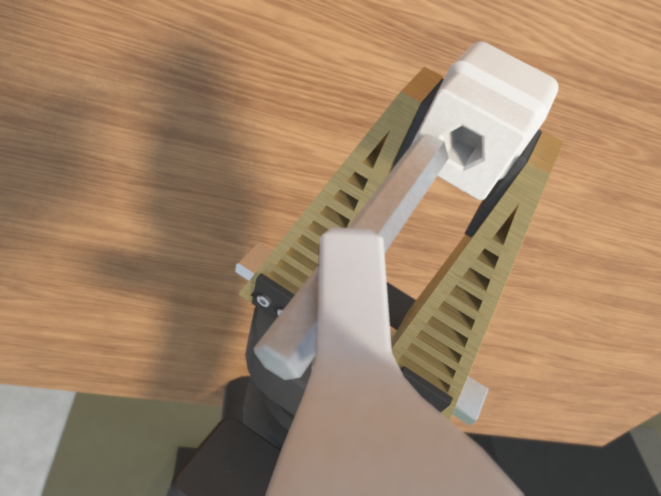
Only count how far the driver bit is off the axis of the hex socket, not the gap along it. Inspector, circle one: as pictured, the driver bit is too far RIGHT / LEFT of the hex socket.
Left
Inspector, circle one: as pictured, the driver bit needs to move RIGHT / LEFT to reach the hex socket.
Right
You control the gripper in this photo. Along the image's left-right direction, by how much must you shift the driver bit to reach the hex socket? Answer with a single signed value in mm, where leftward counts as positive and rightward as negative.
-5 mm
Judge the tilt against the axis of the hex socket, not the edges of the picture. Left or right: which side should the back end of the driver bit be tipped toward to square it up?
Right
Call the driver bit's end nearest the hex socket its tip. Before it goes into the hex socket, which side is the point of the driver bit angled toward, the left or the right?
It's angled toward the right.
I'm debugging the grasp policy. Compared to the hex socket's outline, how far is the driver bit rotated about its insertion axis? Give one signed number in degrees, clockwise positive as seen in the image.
-7.3°
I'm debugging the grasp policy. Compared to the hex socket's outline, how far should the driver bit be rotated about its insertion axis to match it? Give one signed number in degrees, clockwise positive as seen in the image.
7.3°
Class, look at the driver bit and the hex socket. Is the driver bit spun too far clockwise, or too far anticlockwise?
anticlockwise
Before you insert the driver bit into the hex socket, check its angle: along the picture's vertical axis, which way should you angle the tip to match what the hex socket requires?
Down
